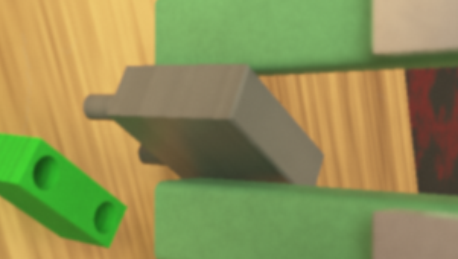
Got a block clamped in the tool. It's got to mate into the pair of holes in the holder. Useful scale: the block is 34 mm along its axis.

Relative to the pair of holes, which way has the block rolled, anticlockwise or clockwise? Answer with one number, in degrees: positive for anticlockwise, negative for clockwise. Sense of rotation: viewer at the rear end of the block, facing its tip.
2
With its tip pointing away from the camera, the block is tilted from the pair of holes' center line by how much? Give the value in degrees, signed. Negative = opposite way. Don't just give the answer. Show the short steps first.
Tip at (117, 130)
30 mm back along its center line: (261, 137)
If it were straight, that would be at (258, 145)
The difference has a component of 2.0 px further from the camera
At about 3.53 px/mm, that's 2.0 / 3.53 = 0.6 mm
Its rear end leans asin(0.6 / 30) = 1° that way, so its tip points nearer to the camera
So: -1
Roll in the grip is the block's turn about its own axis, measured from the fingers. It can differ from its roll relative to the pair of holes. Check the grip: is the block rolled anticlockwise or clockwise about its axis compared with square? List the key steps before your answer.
Across its tip, its midline runs from (113, 141) to (122, 119)
Square in the fingers, that would run from (117, 142) to (118, 118)
So it's rolled about 29° clockwise
So: Clockwise
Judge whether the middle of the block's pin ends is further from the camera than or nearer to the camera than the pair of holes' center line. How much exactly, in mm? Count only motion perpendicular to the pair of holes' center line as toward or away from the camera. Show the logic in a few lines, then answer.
Tip at (117, 130), pair of holes at (77, 196)
Gap along the axis ≈ 0.2 mm
Pushed straight in, it lands at (117, 130)
Its miss has a component of 29.9 px further from the camera
Scale that way ≈ 4.04 px/mm
Offset = 29.9 / 4.04 = 7.4 mm
So: Further, 7.4 mm
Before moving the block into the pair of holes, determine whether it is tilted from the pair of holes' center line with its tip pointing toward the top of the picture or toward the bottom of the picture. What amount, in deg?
Down, 2 degrees
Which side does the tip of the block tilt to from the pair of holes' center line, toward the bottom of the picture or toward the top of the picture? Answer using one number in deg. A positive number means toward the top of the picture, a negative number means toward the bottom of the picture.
-2
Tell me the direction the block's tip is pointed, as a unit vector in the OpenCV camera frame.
[-0.81, -0.03, 0.58]
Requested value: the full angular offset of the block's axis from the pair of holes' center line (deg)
3 degrees
